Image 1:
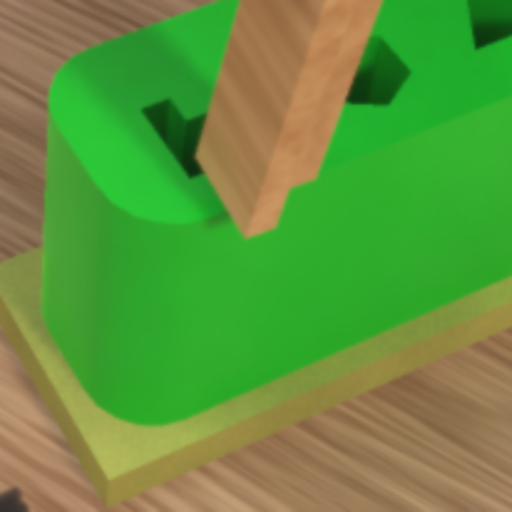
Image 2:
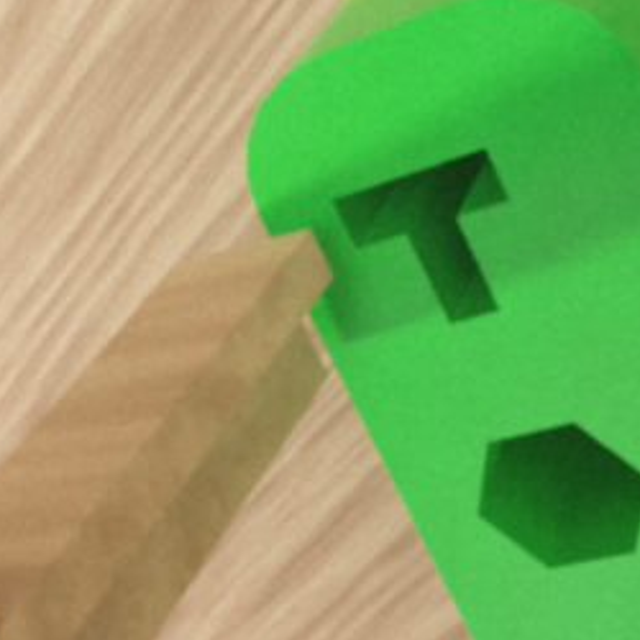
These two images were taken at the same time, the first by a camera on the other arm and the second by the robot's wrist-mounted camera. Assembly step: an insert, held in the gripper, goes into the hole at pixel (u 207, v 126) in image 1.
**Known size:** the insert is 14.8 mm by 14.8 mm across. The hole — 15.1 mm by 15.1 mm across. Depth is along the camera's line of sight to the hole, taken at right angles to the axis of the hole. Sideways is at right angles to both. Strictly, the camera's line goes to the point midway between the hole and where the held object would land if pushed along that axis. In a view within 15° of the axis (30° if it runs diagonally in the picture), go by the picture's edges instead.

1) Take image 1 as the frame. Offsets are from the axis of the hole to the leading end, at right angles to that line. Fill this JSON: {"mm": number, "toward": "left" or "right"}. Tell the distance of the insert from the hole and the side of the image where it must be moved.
{"mm": 9.4, "toward": "left"}
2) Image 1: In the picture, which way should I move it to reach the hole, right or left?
left
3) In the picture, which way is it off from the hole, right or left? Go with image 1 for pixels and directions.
right
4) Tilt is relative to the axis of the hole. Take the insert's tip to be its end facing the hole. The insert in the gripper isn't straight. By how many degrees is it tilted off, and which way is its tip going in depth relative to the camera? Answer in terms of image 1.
4°, tip away from the camera
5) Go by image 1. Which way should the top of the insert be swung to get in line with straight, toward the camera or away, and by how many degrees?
Away from the camera, 4°
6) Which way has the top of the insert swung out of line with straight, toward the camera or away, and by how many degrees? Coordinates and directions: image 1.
Toward the camera, 4°
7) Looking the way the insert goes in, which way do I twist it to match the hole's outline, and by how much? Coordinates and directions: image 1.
Counterclockwise, 2°
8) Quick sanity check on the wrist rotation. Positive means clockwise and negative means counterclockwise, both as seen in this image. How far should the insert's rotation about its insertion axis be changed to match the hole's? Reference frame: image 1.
-2°
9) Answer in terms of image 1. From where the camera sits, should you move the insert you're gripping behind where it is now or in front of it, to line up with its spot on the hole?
Behind
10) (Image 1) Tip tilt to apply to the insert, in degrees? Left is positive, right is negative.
-5°
